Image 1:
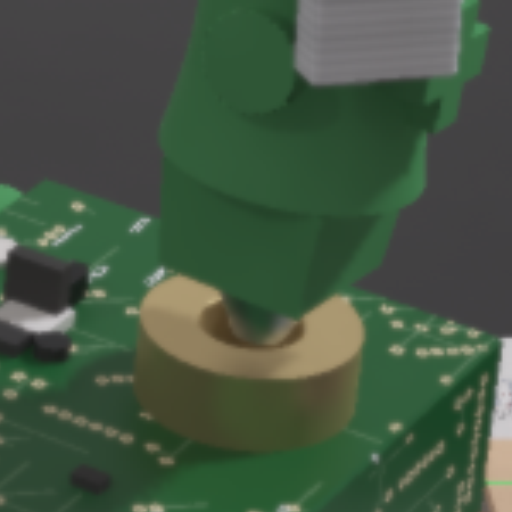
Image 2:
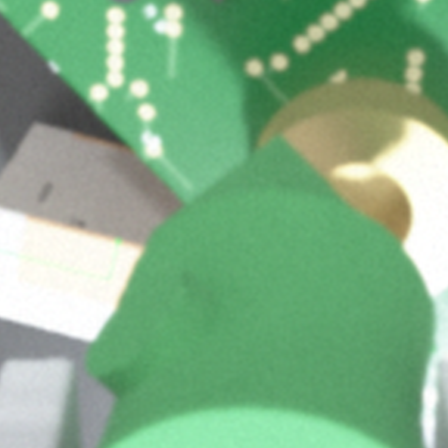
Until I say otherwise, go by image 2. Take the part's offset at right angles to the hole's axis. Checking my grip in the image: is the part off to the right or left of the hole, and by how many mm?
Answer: Left, 7.7 mm

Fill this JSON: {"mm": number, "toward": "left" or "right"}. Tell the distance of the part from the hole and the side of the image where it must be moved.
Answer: {"mm": 7.7, "toward": "right"}

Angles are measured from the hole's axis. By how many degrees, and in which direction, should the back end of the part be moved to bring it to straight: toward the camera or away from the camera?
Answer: 5°, toward the camera

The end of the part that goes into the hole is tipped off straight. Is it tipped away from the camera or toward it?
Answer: toward

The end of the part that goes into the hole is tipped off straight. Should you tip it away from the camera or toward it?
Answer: away

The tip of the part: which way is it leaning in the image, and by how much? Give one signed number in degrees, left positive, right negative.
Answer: 3°

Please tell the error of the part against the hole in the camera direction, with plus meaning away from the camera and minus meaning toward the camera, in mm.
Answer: -1.6 mm

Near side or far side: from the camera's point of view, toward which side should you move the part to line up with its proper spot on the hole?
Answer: Far side

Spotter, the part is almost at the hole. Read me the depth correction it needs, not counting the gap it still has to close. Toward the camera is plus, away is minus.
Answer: -1.6 mm
